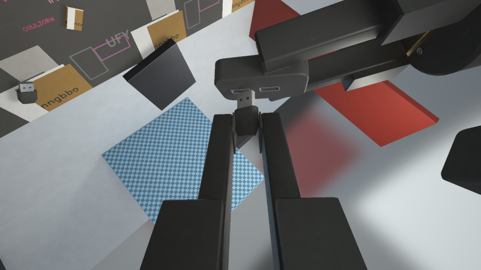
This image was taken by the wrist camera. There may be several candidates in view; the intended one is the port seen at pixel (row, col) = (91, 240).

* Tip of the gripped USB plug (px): (245, 92)
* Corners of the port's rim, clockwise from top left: (231, 90), (248, 89), (249, 92), (233, 93)
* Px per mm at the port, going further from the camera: 0.6
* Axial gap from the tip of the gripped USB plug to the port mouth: 4 mm
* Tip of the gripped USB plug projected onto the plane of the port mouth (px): (245, 87)
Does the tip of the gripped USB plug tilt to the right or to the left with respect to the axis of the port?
Left
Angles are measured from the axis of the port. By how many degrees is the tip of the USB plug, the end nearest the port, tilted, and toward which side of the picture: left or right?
2° to the left
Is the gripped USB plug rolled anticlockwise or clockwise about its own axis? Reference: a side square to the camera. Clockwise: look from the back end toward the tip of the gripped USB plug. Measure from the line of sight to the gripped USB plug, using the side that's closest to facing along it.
Anticlockwise
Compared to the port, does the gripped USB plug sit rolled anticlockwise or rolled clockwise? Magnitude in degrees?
Unclear from this view: probably between 2° clockwise and 26° anticlockwise. I'd look again from closer, or from another side.
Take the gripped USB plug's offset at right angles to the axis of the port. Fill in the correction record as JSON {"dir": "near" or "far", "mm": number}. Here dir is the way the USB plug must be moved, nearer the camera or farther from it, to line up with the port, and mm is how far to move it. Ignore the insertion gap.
{"dir": "far", "mm": 7}
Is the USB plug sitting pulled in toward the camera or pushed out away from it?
Pulled in toward the camera, 7 mm.
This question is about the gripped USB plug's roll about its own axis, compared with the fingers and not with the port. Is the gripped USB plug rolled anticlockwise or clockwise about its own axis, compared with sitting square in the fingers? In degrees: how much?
Hard to tell from this view: probably between 16° anticlockwise and 43° anticlockwise. A closer look or another angle would help.
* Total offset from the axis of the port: 7 mm
